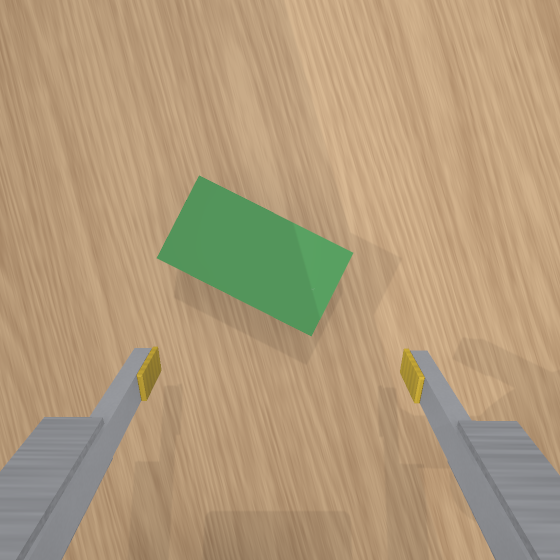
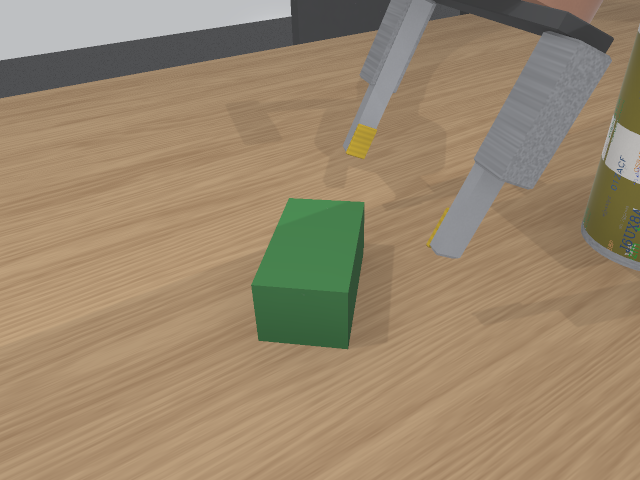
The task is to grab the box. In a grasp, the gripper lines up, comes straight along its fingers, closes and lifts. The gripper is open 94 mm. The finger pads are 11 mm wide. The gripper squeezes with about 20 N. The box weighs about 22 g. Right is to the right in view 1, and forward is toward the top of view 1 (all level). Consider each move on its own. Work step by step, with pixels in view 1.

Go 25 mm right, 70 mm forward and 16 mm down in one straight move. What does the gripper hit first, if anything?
Path of the gripper's tip: (280, 359) to (337, 191)
Height above the table: 39 mm to 23 mm
After 37 mm, a finger hits the box at (196, 277).
Answer: The box

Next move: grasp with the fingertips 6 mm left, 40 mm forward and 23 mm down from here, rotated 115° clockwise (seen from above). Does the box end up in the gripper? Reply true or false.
Open fingertips: (222, 355) and (310, 169)
Their height above the table: 17 mm
Way in: clear.
The fingers overlap it by 18 mm from their tips.
Width at the pads: 38 mm
Once gripped, the pads press on it head-on.
Weight: about 22 g
Center of mass: (257, 258)
The pads can hold that.
Answer: true

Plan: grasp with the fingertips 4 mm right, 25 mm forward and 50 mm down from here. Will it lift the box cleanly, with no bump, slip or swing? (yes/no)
Open fingertips: (200, 292) and (377, 294)
Their height above the table: -11 mm
Way in: a finger hits the table at (192, 313).
Answer: no

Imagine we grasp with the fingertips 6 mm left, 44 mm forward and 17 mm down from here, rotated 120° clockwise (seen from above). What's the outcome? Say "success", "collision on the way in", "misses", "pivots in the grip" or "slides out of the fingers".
Open fingertips: (212, 344) and (319, 161)
Their height above the table: 22 mm
Way in: clear.
The fingers overlap it by 12 mm from their tips.
Width at the pads: 39 mm
Once gripped, the pads press on it head-on.
Weight: about 22 g
Center of mass: (257, 258)
The pads can hold that.
Answer: success

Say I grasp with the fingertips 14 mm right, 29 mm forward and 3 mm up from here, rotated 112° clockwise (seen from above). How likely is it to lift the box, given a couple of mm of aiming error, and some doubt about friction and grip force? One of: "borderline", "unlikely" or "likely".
Open fingertips: (271, 399) and (363, 172)
Their height above the table: 43 mm
Way in: clear.
Between the pads: nothing. They close 11 mm short of it.
Answer: unlikely

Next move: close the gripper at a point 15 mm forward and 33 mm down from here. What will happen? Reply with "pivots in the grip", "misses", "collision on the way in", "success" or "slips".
Open fingertips: (183, 313) and (378, 315)
Their height above the table: 7 mm
Way in: clear.
The fingers overlap it by 25 mm from their tips.
They meet a corner or a slope.
That's too steep for friction to hold.
Answer: slips

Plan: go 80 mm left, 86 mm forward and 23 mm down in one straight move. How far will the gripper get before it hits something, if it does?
Path of the gripper's tip: (280, 359) to (106, 160)
Height above the table: 39 mm to 17 mm
After 40 mm, a finger hits the box at (330, 296).
Answer: About 40 mm

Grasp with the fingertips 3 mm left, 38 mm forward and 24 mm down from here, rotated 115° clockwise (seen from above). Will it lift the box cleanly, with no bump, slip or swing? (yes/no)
Open fingertips: (230, 359) and (317, 174)
Their height above the table: 16 mm
Way in: clear.
The fingers overlap it by 19 mm from their tips.
Width at the pads: 39 mm
Once gripped, the pads press on it head-on.
Weight: about 22 g
Center of mass: (257, 258)
The pads can hold that.
Answer: yes
